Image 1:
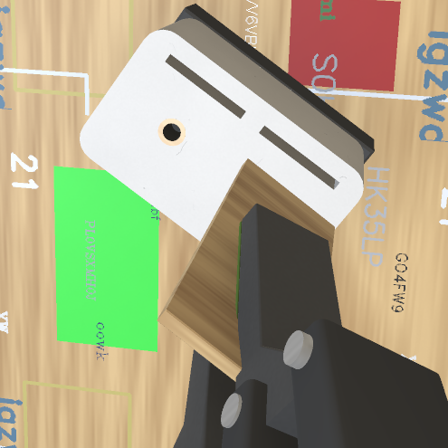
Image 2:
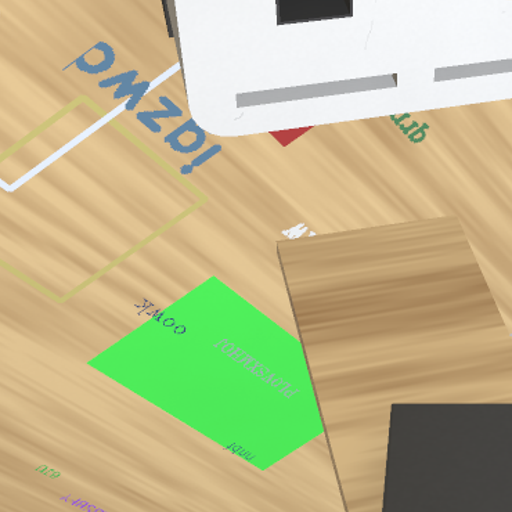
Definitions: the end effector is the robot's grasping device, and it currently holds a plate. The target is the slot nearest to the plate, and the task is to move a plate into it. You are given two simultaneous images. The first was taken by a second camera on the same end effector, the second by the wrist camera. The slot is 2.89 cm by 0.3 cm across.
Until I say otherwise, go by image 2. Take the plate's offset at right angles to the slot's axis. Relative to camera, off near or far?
Far
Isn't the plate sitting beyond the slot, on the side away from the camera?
Yes
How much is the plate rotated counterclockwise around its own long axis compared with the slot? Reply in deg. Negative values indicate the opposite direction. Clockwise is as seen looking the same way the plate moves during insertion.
-1
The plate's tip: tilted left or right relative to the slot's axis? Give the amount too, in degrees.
0°
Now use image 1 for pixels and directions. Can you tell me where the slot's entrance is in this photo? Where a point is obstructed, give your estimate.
[299, 157]
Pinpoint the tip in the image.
[288, 195]
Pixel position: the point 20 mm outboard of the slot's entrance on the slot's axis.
[293, 178]
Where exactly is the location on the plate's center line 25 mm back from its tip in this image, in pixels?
[277, 233]
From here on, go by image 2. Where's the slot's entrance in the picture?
[318, 90]
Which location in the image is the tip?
[367, 232]
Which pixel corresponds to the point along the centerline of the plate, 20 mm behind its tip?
[400, 325]
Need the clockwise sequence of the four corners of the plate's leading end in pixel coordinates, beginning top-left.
[276, 240], [455, 213], [454, 225], [276, 252]
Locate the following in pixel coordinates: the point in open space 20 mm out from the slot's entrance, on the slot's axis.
[342, 159]
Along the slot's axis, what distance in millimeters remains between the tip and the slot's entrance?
37.3 mm
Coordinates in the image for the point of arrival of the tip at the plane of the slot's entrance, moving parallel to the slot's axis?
[318, 94]
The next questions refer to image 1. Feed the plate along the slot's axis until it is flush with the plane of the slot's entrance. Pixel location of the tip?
[300, 155]
